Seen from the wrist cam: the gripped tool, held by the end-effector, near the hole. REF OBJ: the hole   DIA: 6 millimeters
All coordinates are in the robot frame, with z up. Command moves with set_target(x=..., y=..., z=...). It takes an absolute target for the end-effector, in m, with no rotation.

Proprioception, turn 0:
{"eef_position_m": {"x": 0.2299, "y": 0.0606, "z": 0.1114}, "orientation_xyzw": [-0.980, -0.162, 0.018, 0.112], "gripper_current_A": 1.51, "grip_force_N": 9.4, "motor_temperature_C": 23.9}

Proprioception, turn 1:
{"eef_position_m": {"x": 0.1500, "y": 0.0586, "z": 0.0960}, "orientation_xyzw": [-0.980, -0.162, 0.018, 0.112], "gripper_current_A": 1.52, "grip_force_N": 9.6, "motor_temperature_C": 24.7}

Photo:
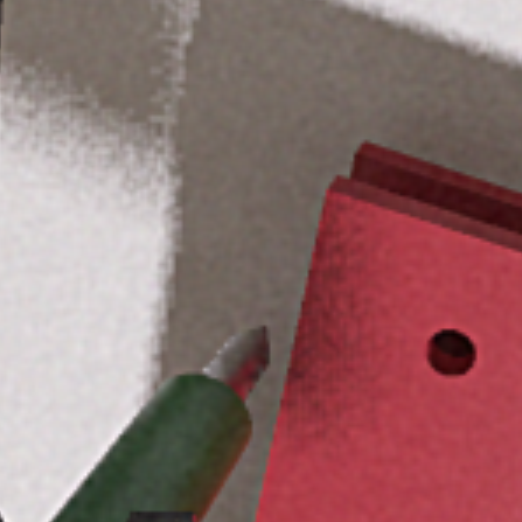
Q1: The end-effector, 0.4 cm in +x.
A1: set_target(x=0.1540, y=0.0586, z=0.0960)

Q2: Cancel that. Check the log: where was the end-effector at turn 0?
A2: {"x": 0.2299, "y": 0.0606, "z": 0.1114}

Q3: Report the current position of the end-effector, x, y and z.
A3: {"x": 0.1500, "y": 0.0586, "z": 0.0960}
